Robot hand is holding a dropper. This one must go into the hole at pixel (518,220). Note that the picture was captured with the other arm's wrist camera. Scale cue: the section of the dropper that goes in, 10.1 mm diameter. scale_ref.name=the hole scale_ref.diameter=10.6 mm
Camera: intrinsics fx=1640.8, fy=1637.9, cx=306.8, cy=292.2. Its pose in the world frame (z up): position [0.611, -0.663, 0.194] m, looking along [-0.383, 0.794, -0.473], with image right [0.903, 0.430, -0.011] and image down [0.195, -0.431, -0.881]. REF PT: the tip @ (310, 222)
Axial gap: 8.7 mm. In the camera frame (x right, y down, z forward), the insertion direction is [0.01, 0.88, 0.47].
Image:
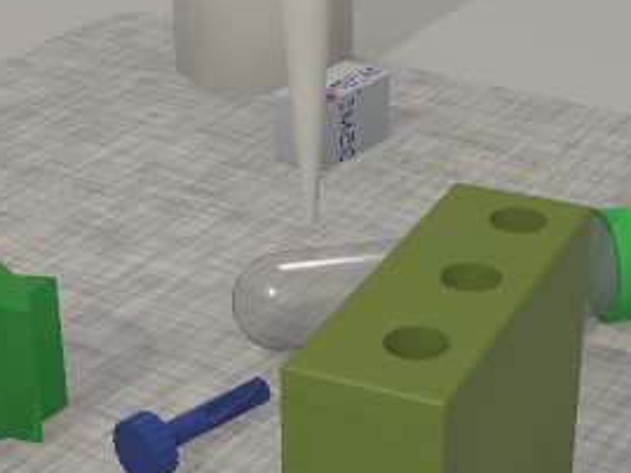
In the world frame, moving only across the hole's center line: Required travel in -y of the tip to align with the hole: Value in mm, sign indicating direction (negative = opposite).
-32
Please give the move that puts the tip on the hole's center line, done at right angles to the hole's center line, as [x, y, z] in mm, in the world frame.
[25.6, 32.4, 0.0]
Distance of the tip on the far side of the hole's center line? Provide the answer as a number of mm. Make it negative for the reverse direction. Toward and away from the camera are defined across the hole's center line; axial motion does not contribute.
-21
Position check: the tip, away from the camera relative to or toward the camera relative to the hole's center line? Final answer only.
Toward
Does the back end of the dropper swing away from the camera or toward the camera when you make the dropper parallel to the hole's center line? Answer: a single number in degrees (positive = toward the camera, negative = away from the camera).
2
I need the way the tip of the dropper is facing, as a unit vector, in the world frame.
[0.03, -0.02, -1.00]
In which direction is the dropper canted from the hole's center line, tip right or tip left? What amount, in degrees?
1 degree right
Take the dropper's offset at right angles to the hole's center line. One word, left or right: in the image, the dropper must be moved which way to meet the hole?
right
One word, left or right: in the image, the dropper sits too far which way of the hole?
left
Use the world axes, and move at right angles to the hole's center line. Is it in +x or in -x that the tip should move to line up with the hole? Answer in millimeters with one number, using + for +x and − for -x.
26
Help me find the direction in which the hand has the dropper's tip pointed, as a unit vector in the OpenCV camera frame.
[0.02, 0.90, 0.44]
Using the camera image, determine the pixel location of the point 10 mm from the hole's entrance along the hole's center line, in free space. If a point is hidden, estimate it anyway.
(521, 168)
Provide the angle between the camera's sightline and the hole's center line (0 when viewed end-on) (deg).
64
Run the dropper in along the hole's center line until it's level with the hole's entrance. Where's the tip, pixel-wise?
(311, 269)
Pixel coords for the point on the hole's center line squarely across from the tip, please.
(520, 175)
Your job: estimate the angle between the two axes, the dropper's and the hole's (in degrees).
2
